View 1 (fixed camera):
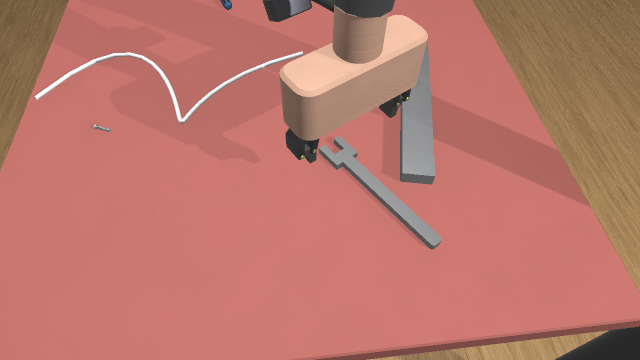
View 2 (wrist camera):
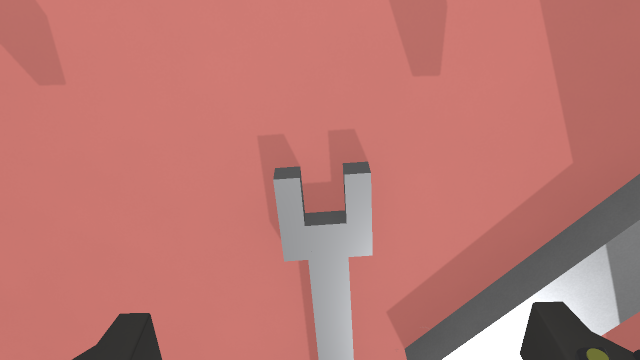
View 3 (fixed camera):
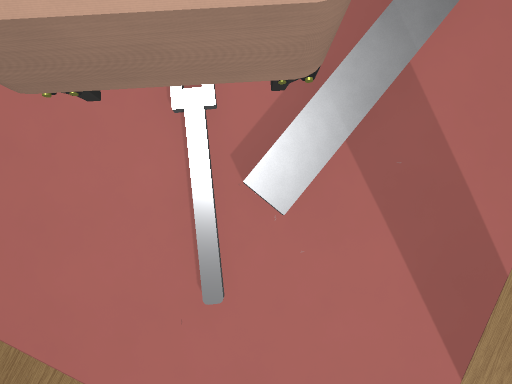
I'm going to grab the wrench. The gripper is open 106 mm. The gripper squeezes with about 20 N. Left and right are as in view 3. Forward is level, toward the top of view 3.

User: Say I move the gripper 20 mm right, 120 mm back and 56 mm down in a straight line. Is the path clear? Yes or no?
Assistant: No
